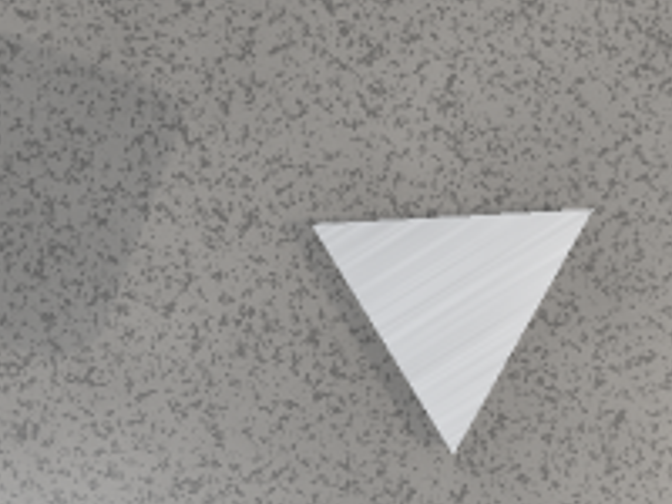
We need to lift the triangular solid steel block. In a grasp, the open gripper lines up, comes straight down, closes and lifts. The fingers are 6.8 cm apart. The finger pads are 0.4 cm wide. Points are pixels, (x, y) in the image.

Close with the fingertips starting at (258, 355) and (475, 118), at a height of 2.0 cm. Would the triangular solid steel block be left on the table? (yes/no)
yes
